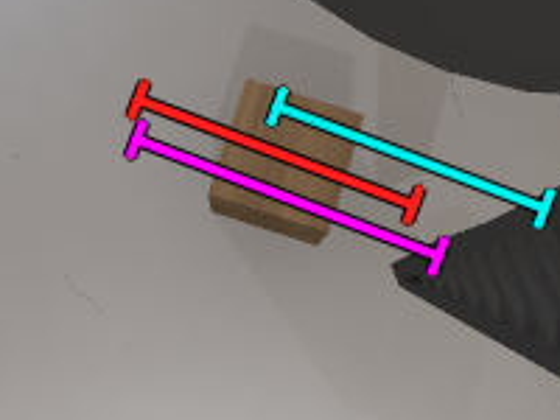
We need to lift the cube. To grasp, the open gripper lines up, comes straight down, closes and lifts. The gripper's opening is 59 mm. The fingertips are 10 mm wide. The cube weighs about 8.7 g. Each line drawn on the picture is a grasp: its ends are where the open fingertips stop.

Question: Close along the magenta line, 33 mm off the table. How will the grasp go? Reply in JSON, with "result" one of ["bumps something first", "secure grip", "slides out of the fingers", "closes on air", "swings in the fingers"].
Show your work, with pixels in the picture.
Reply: Open fingertips: [136, 139] and [438, 256]
Way in: clear.
Between the pads: nothing. They close 9 mm short of it.
Answer: {"result": "closes on air"}
